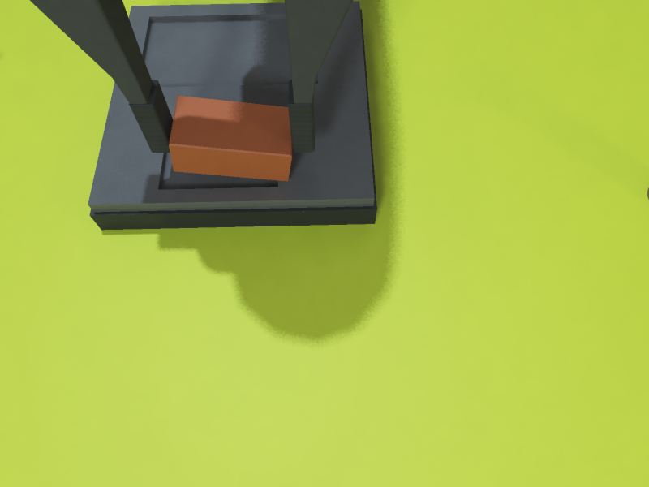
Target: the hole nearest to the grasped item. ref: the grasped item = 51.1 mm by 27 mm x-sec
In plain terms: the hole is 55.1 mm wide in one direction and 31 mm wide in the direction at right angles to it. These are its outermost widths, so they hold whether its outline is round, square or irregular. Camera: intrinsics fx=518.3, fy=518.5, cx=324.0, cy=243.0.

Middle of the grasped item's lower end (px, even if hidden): (234, 152)
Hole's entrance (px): (220, 160)
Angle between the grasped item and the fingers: 9°
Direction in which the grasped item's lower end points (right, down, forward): [-0.15, 0.44, 0.89]
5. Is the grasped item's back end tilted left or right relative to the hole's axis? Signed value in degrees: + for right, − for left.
+8
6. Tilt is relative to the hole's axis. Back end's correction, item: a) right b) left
b
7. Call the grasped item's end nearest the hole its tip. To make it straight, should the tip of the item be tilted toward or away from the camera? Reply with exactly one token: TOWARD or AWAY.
TOWARD
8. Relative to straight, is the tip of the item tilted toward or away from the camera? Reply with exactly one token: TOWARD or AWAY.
AWAY
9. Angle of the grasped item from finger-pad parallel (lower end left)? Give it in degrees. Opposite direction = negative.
+9
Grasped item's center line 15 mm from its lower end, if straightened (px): (228, 131)
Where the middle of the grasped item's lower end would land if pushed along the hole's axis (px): (235, 159)
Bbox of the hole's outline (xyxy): [158, 133, 279, 189]
